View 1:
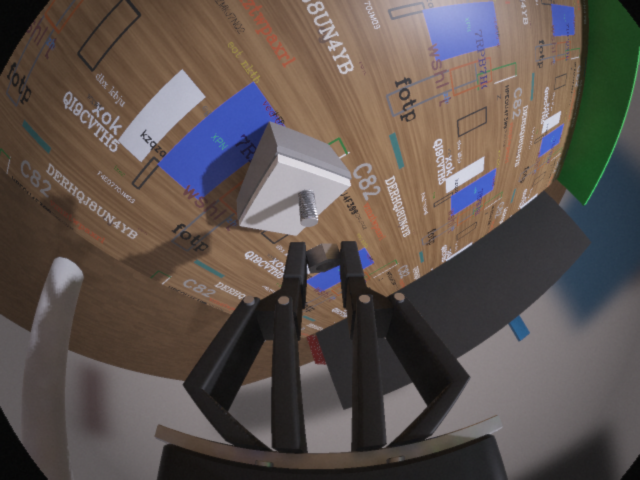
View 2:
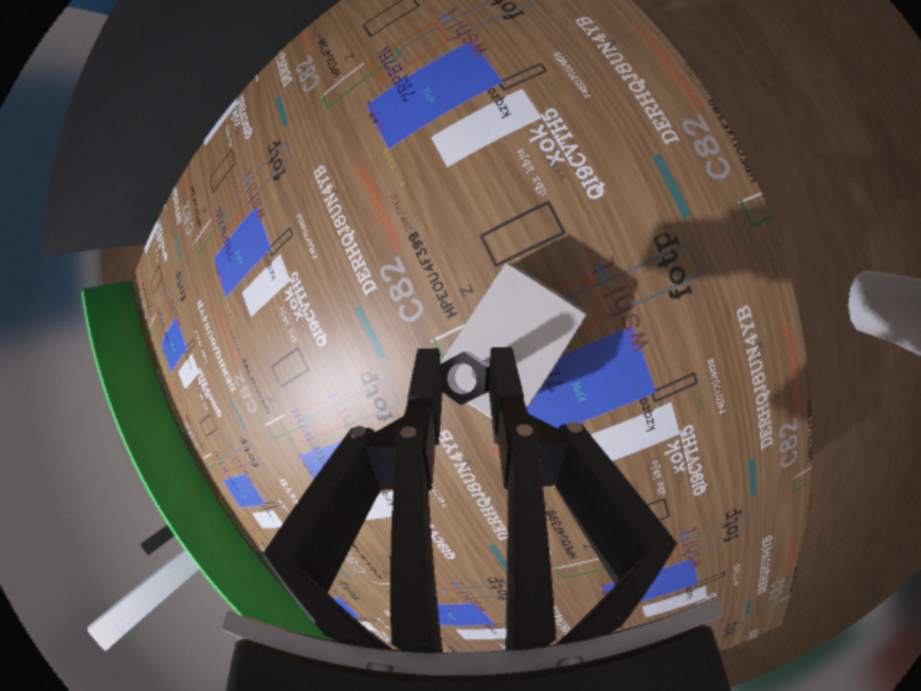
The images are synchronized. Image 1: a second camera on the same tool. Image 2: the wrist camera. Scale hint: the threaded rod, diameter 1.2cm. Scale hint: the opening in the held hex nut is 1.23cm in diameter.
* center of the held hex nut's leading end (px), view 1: (320, 251)
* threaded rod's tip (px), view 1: (309, 222)
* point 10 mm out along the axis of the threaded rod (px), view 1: (310, 236)
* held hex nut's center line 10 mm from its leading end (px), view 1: (325, 266)
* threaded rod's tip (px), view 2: (482, 372)
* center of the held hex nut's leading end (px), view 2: (468, 377)
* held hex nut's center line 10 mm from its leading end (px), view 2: (462, 378)
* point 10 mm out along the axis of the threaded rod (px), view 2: (481, 372)
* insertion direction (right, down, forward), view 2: [0.07, 0.03, 1.00]
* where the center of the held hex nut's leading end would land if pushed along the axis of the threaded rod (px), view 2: (473, 374)
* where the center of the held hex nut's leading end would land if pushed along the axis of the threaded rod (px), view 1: (316, 220)
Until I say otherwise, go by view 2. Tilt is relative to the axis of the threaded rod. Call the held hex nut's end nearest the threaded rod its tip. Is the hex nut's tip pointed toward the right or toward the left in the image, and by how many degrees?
Toward the right, 10°
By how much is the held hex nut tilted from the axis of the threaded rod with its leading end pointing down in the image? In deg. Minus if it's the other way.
0
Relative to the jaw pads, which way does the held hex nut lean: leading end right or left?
right
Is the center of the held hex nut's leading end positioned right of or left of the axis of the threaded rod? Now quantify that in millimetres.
left, 4.8 mm
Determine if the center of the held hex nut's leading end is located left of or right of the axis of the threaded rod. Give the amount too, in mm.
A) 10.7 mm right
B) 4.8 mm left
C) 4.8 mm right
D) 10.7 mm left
B
